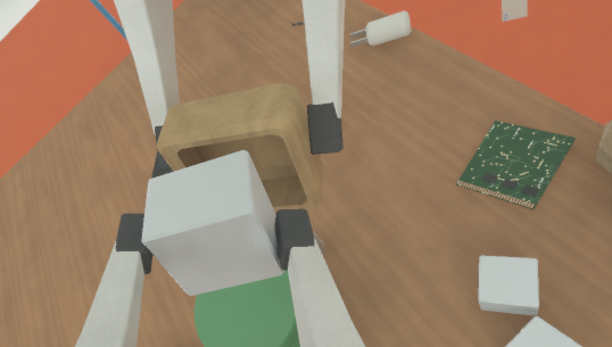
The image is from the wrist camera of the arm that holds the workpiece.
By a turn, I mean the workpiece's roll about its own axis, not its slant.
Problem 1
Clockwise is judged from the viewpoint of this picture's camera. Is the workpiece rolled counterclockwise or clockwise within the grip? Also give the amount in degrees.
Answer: counterclockwise, 21°
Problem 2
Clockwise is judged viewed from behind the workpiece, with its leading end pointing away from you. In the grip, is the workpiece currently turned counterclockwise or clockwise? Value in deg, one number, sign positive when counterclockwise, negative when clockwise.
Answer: 21
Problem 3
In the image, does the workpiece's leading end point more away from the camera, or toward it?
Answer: away
